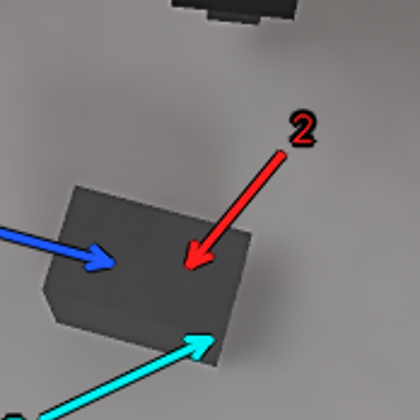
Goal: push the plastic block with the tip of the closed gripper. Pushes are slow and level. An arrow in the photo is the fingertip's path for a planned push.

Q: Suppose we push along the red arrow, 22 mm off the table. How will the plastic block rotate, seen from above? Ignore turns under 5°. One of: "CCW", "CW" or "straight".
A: CW
